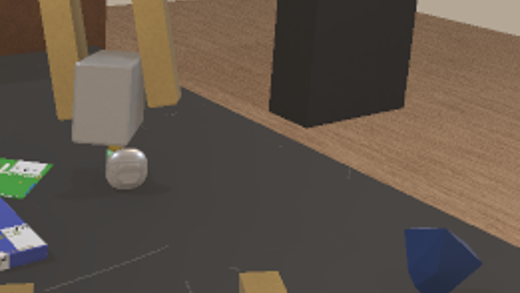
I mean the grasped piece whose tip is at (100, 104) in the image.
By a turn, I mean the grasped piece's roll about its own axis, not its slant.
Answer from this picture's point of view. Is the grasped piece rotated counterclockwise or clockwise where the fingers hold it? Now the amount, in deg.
Clockwise, 12 degrees
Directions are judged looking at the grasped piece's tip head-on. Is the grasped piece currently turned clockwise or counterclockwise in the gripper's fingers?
Clockwise
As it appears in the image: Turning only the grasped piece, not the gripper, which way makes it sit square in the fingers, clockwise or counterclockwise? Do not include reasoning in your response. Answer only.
Counterclockwise
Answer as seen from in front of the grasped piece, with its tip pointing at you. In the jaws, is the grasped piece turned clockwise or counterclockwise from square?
Clockwise
